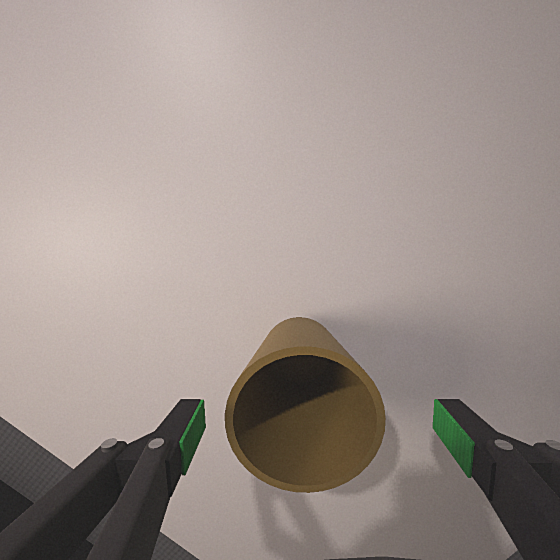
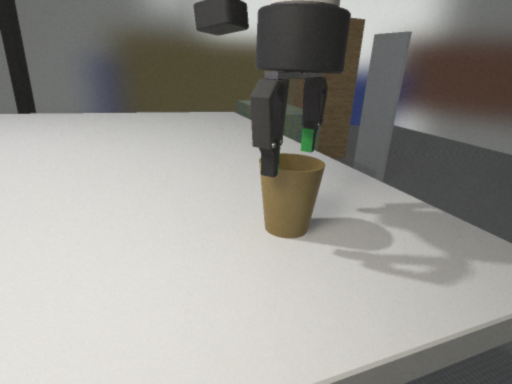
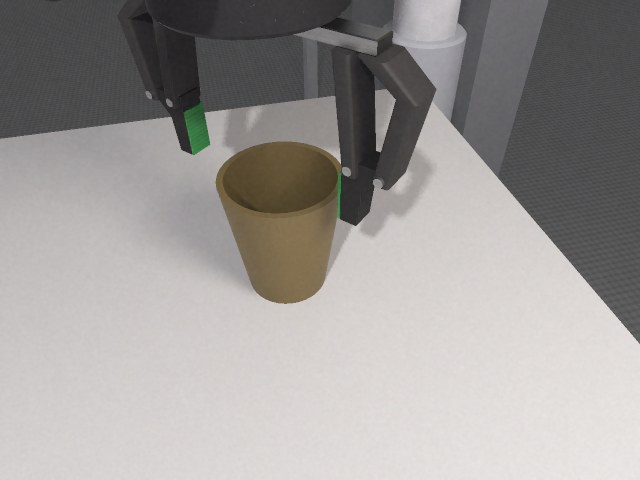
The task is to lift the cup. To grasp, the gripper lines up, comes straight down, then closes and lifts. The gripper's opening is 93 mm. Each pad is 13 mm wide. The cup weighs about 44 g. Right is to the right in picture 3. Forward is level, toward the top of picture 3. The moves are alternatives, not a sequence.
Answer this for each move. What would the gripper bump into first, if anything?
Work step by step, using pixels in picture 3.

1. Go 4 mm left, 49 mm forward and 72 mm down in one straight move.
Path of the gripper's tip: (268, 178) to (276, 221)
Height above the table: 72 mm to 0 mm
After 25 mm, a finger hits the cup at (334, 196).
Answer: The cup

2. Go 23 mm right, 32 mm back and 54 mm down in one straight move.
Path of the gripper's tip: (268, 178) to (314, 293)
Height above the table: 72 mm to 18 mm
After 38 mm, a finger hits the cup at (230, 172).
Answer: The cup
